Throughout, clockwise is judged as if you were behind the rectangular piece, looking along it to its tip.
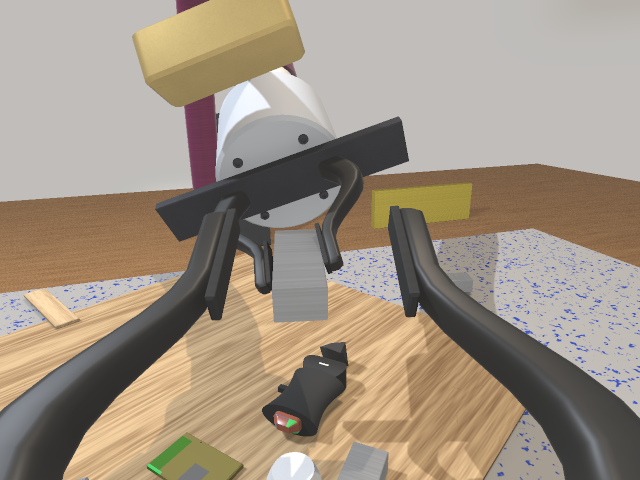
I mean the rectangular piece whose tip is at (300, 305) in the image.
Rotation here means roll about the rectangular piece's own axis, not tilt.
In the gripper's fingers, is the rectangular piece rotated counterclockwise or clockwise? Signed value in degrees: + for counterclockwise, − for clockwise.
18.4

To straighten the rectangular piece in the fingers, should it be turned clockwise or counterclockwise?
clockwise

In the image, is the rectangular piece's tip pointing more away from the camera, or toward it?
toward
